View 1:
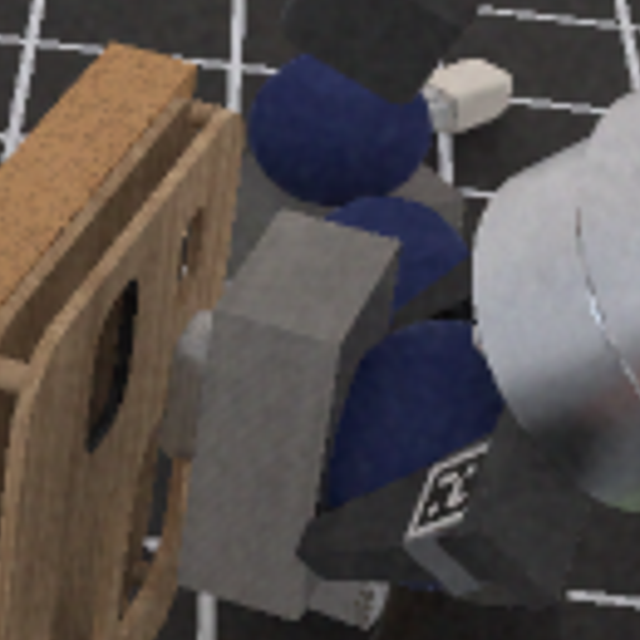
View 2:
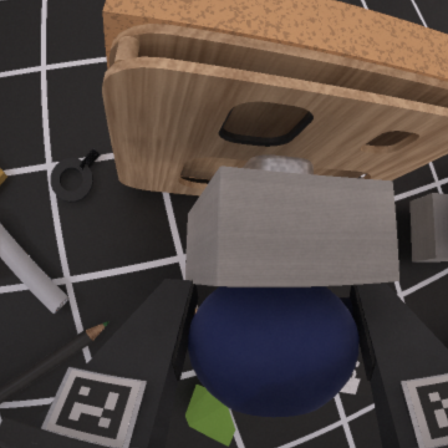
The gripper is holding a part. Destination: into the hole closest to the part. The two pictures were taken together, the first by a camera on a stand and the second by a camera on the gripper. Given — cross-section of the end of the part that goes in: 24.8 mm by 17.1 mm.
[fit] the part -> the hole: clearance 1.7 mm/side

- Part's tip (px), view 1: (180, 380)
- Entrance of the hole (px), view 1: (112, 366)
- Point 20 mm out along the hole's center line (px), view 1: (220, 397)
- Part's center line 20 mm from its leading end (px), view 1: (289, 411)
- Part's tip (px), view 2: (272, 169)
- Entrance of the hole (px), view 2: (263, 127)
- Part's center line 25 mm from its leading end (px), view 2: (272, 262)
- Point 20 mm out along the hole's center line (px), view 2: (263, 197)
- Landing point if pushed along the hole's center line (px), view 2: (272, 129)
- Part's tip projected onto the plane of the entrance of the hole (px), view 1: (117, 362)

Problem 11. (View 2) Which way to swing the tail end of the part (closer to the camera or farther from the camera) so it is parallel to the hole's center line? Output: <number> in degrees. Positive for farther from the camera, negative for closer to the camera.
0

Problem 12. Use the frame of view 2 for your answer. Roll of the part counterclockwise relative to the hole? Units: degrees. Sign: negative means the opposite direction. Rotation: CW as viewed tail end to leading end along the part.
0

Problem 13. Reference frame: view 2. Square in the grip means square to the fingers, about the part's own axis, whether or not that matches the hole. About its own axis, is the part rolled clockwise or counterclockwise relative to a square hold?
Clockwise

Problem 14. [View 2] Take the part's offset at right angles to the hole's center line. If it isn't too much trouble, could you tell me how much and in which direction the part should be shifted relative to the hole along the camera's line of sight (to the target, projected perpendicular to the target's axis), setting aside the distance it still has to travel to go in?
1.5 mm toward the camera

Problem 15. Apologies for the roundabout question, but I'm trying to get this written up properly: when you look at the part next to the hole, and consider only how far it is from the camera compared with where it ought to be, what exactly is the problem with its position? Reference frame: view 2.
It's too far from the camera
